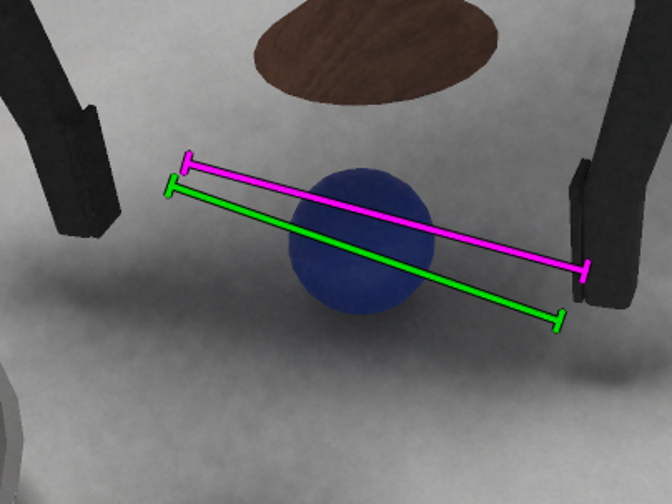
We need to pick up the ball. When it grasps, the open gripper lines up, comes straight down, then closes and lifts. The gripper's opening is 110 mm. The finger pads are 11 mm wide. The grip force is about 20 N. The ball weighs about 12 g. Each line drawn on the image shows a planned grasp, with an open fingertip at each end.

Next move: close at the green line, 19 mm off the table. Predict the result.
It's held firmly, and lifts cleanly.
